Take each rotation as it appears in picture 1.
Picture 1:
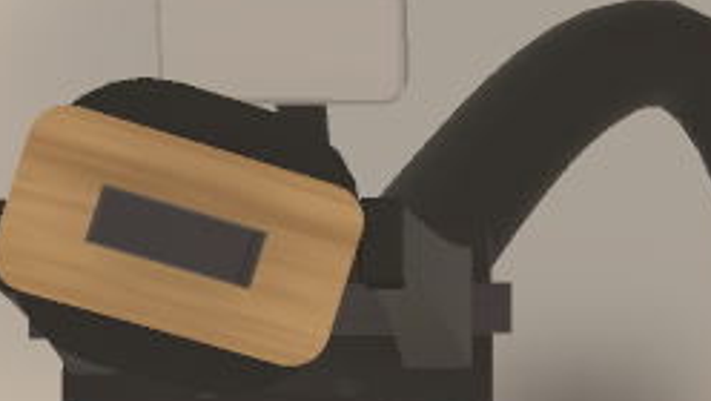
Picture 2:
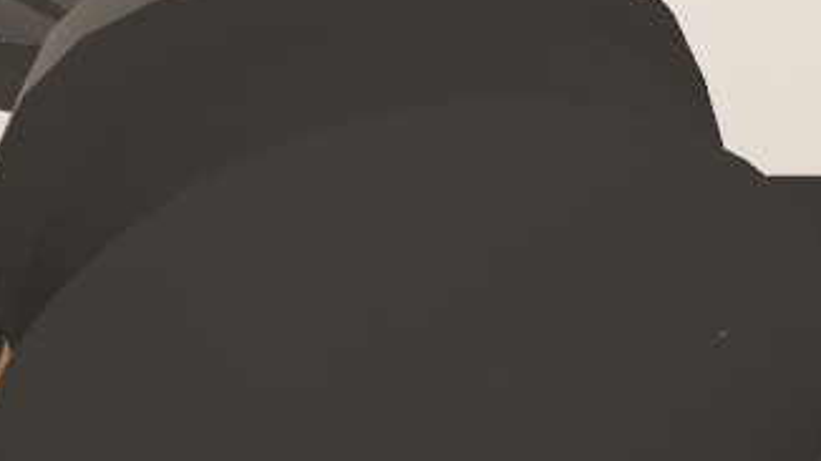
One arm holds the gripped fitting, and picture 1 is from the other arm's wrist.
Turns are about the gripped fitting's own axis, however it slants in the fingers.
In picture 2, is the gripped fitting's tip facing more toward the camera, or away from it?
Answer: Away

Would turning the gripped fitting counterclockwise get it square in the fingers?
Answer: Yes
